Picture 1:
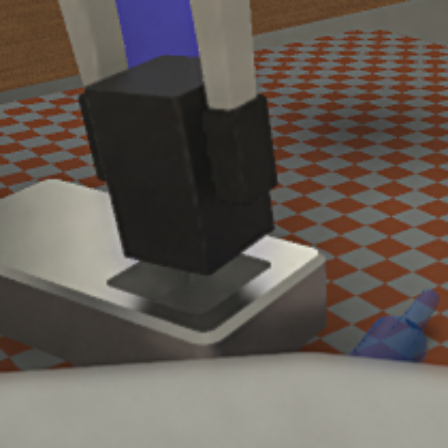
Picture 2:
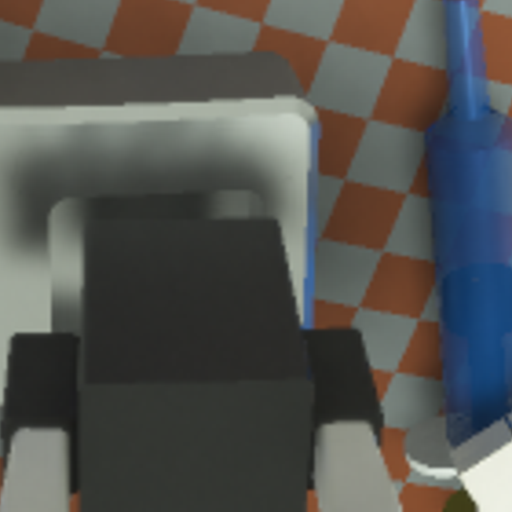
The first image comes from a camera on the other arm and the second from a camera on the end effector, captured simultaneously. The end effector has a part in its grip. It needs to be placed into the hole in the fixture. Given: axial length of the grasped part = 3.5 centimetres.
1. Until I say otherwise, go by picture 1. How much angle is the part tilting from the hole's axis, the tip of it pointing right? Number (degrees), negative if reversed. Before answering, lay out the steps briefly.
Tip at (200, 242)
30 mm back along its center line: (173, 100)
If it were straight, that would be at (187, 99)
The difference has a component of 13.4 px left
At about 5.32 px/mm, that's 13.4 / 5.32 = 2.5 mm
Its rear end leans asin(2.5 / 30) = 5° that way, so its tip points right
So: 5
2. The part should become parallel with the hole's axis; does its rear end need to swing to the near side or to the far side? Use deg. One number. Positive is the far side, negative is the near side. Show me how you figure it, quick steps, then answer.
Tip at (200, 242)
30 mm back along its center line: (173, 100)
If it were straight, that would be at (187, 99)
The difference has a component of 0.8 px to the far side
At about 1.57 px/mm, that's 0.8 / 1.57 = 0.5 mm
Its rear end leans asin(0.5 / 30) = 1° that way, so its tip points to the near side
So: -1
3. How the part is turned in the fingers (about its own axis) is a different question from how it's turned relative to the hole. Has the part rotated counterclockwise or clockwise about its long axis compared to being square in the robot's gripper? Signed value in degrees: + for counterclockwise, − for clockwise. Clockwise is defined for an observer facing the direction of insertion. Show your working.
Across its tip, its midline runs from (158, 233) to (244, 251)
Square in the fingers, that would run from (158, 233) to (244, 251)
So it's rolled about 0°
So: 0
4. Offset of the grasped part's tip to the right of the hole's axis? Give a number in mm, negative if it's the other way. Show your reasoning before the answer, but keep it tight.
Tip at (200, 242), hole at (190, 273)
Gap along the axis ≈ 7.1 mm
Pushed straight in, it lands at (203, 272)
Its miss has a component of 12.9 px right
Scale that way ≈ 4.78 px/mm
Offset = 12.9 / 4.78 = 2.7 mm
So: 2.7
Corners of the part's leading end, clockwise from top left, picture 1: (121, 256), (192, 212), (277, 228), (209, 277)
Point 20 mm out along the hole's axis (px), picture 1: (181, 184)
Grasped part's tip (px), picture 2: (180, 299)
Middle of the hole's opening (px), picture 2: (156, 285)
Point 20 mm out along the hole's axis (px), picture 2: (175, 365)
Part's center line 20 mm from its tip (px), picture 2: (188, 391)
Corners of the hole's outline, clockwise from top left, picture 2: (49, 197), (263, 188), (259, 364), (52, 374)
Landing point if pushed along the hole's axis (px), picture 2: (174, 272)
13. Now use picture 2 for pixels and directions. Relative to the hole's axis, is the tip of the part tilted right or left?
Right
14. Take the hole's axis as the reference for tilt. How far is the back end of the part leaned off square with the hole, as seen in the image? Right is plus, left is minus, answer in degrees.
-5°
